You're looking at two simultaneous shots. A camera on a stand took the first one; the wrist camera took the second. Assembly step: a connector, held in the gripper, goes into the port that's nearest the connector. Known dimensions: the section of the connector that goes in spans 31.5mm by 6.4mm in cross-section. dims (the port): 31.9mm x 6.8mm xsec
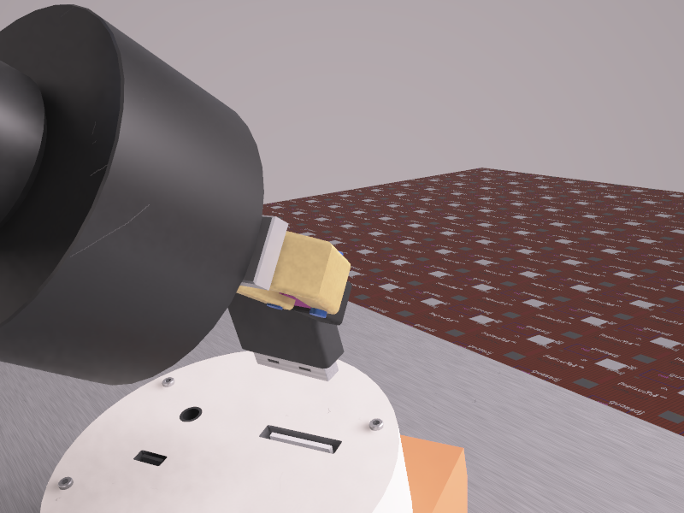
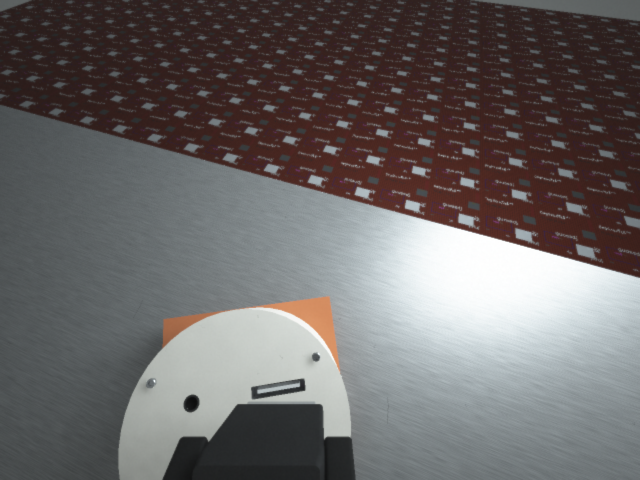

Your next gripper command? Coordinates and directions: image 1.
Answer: Swing the connector's back end 3.1 deg right, pivoting on its leading end. Turn it 7.6 deg counterclockwise, as seen from its back end. Shift the connector 5.2 mm left and 2.5 mm to the far side. Then guide it straight in.
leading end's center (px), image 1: (297, 367)
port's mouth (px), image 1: (299, 438)
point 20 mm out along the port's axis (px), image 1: (288, 395)
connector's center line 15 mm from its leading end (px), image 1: (285, 331)
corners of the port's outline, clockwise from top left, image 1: (267, 424), (342, 441), (334, 454), (258, 436)
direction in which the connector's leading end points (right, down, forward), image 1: [0.22, 0.86, 0.46]
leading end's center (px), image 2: (281, 409)
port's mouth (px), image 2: (278, 388)
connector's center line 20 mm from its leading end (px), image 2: (273, 434)
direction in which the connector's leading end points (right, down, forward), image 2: [0.00, 0.23, 0.97]
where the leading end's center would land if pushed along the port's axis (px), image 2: (287, 384)
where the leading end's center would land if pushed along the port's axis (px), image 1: (314, 439)
